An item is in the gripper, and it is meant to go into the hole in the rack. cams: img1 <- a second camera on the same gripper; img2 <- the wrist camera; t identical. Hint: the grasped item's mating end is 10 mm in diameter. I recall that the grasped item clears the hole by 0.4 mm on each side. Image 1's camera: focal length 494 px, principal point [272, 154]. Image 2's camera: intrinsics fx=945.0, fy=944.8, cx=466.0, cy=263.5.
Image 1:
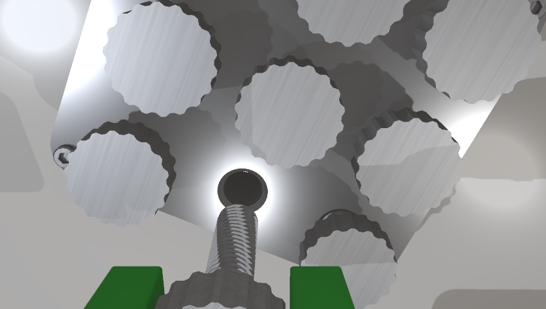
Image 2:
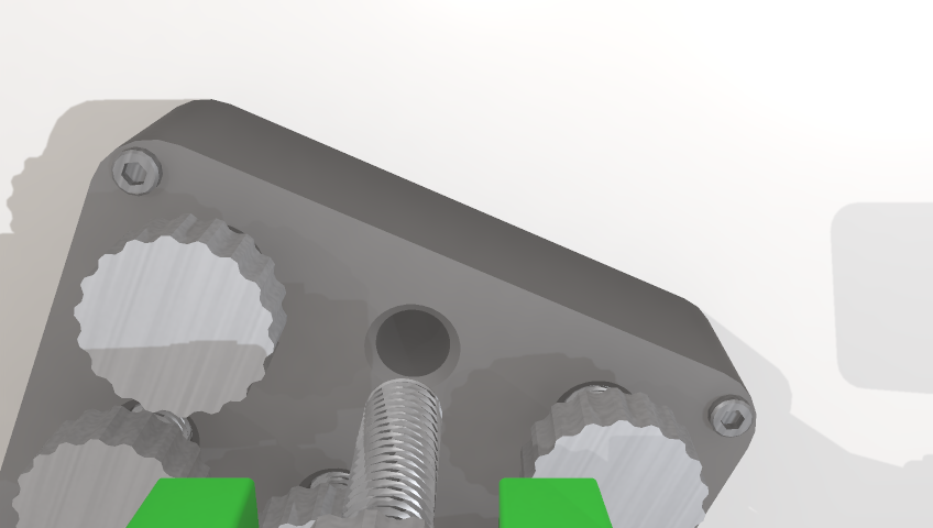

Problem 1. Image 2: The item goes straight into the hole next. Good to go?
Yes. It's lined up and straight, so slide it straight in.
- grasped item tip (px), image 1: [237, 221]
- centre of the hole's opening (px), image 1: [242, 191]
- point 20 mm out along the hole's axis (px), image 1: [236, 227]
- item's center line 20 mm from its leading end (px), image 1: [230, 268]
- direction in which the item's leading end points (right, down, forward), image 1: [0.01, -0.36, 0.93]
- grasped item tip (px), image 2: [403, 410]
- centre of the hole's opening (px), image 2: [412, 348]
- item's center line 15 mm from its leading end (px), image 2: [393, 477]
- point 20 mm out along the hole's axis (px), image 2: [402, 419]
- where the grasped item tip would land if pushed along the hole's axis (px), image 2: [412, 350]
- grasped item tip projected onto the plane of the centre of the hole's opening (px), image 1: [242, 190]
